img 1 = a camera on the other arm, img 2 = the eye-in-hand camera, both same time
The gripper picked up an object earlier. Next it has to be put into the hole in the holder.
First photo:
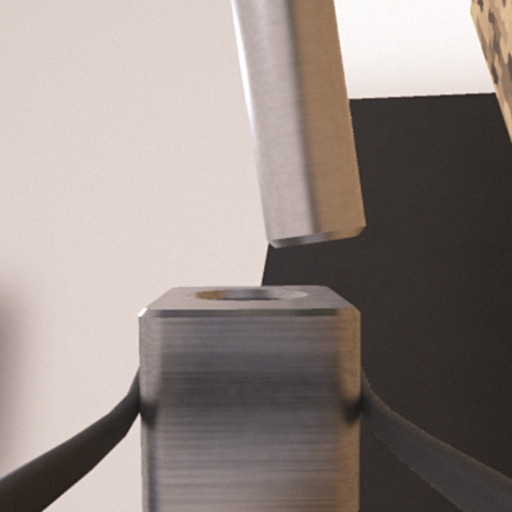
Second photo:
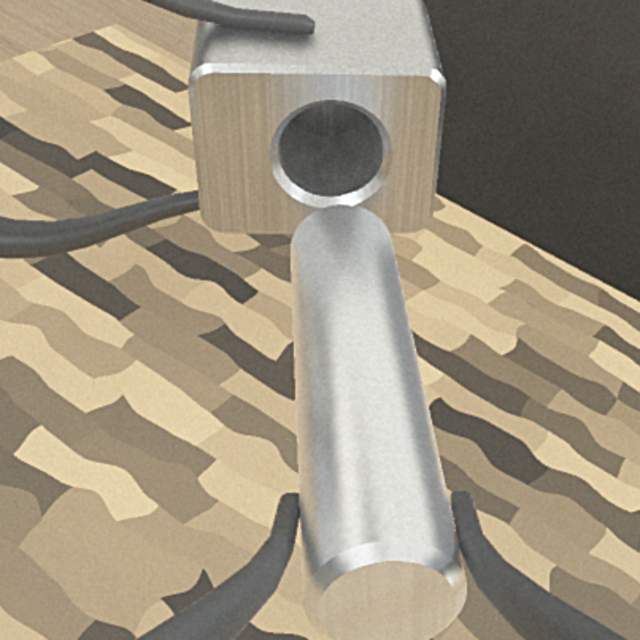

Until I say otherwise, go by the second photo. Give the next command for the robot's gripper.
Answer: Swing the object's tail end 8° away from the camera, pivoting on its leading end. Move the object 0.8 mm left and 17.1 mm towards the camera. Then slide it straight in.
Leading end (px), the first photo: [316, 241]
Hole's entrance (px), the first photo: [247, 294]
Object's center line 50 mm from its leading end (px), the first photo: [287, 34]
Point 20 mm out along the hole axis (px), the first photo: [246, 211]
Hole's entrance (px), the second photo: [331, 156]
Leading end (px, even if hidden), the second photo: [341, 247]
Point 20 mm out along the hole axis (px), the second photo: [334, 204]
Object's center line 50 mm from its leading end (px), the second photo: [356, 368]
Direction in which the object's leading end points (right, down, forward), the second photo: [-0.10, -0.60, 0.80]
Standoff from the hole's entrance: 12.6 mm
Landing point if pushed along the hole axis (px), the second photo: [339, 216]
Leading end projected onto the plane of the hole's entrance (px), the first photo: [316, 293]

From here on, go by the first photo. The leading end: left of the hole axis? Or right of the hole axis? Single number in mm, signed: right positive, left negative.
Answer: +16.9
